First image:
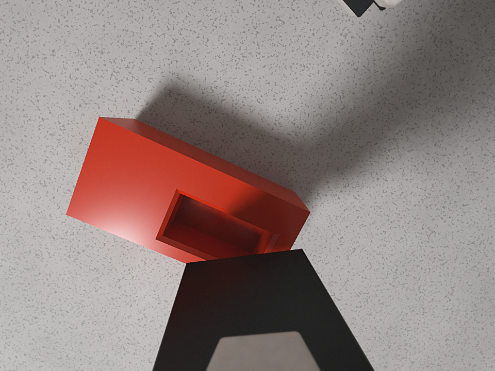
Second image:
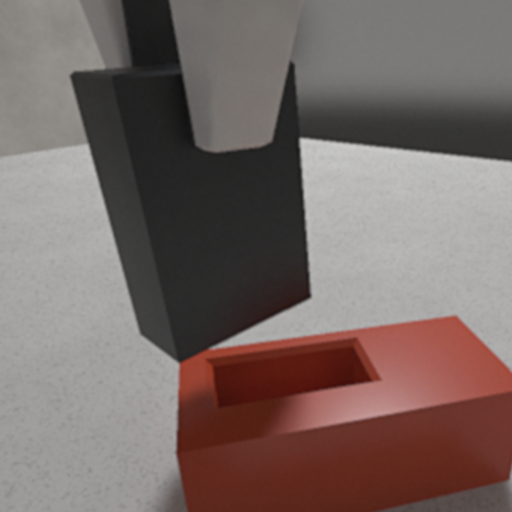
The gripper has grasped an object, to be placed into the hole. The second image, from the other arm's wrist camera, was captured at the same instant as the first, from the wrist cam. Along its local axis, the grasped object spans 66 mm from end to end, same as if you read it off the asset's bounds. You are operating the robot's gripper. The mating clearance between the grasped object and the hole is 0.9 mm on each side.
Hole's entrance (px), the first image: (217, 236)
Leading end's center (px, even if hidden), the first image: (247, 278)
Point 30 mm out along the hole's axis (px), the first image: (209, 271)
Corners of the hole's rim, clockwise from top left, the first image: (179, 194), (274, 235), (253, 275), (160, 237)
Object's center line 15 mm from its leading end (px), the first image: (250, 302)
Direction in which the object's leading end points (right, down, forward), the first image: [-0.06, -0.21, 0.98]
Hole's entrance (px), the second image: (290, 369)
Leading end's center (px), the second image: (230, 317)
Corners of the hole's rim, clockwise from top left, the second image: (211, 361), (353, 340), (373, 377), (214, 404)
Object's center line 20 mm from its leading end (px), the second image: (220, 253)
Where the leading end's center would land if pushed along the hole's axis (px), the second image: (237, 371)
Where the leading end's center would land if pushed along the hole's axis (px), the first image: (246, 255)
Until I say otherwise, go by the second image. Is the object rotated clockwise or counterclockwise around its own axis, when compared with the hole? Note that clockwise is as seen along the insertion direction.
Counterclockwise
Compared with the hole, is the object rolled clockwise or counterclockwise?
Counterclockwise
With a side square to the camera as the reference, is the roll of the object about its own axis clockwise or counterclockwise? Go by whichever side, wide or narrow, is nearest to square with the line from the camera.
Counterclockwise
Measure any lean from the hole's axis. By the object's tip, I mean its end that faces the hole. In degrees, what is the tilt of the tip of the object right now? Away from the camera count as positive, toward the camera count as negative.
+1.6°
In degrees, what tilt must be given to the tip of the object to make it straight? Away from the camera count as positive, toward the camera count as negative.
-1.6°
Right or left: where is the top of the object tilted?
left
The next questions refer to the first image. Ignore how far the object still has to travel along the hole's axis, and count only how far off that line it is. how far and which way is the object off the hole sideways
14.1 mm right
